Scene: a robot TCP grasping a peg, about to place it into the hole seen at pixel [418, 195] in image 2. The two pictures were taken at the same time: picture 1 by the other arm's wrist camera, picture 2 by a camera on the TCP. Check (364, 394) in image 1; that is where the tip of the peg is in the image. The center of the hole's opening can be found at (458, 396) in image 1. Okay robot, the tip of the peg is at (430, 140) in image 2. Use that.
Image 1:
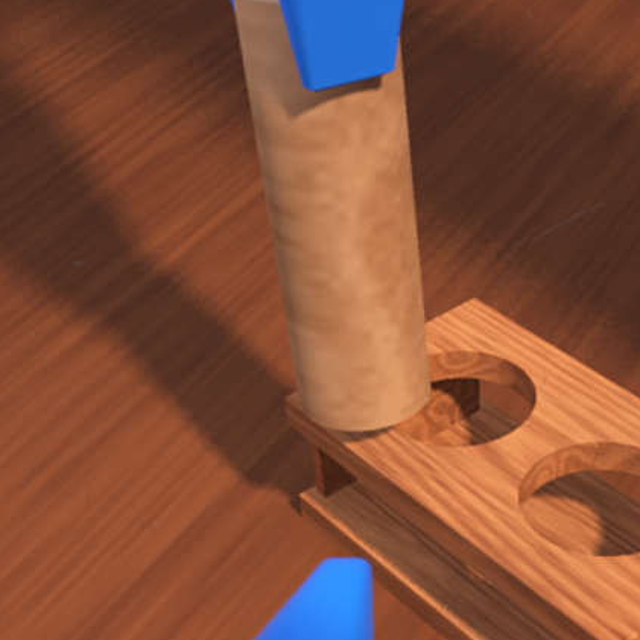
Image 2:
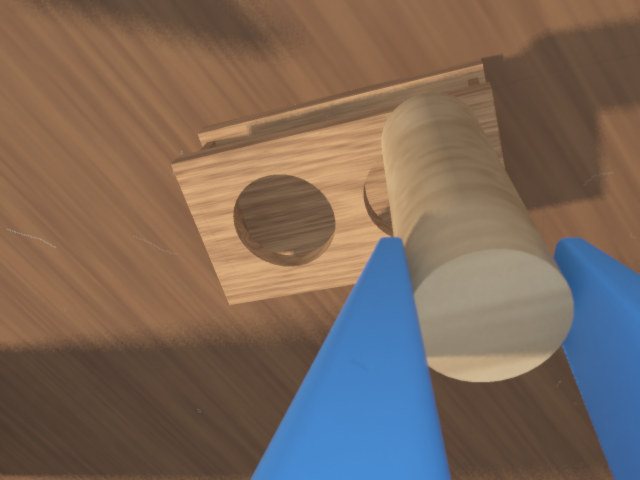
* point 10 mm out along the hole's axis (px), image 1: (456, 356)
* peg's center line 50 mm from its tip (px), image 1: (333, 147)
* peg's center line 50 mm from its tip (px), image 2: (460, 232)
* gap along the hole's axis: 0.6 cm
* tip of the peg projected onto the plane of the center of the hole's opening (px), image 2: (430, 132)
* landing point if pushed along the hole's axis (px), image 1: (367, 419)

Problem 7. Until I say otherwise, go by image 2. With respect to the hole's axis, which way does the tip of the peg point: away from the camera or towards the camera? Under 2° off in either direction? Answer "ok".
ok

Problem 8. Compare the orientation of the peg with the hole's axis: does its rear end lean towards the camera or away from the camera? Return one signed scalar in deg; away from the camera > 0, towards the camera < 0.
1

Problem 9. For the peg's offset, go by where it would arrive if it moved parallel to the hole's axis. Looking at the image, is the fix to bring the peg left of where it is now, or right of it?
The fix is to bring it left.

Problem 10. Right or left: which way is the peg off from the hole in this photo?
It's off to the right.

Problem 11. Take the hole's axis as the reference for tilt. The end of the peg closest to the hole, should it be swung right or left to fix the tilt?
It should be swung right.

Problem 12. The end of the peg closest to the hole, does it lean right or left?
It leans left.

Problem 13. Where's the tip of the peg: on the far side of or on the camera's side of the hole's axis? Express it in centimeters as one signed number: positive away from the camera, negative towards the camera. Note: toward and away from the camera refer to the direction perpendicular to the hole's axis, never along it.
-1.9

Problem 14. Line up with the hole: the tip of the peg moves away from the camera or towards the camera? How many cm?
away, 1.9 cm

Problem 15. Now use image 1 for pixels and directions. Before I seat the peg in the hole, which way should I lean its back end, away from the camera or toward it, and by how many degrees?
Toward the camera, by 5 degrees.

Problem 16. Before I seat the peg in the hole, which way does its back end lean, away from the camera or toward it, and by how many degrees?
Away from the camera, by 5 degrees.

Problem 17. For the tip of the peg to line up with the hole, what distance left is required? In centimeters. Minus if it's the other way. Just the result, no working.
-1.8
